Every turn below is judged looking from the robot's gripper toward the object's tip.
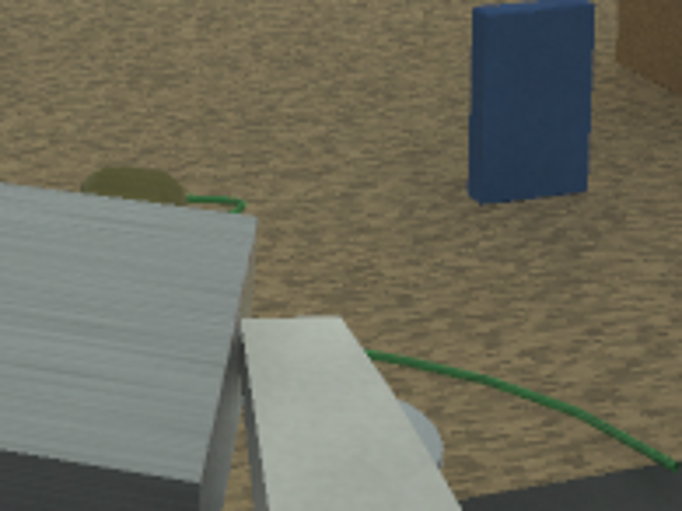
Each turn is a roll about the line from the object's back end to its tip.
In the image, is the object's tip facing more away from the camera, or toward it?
away
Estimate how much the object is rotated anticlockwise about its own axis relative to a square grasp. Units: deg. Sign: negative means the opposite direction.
-4
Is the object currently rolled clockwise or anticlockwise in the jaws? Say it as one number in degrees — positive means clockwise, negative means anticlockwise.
4
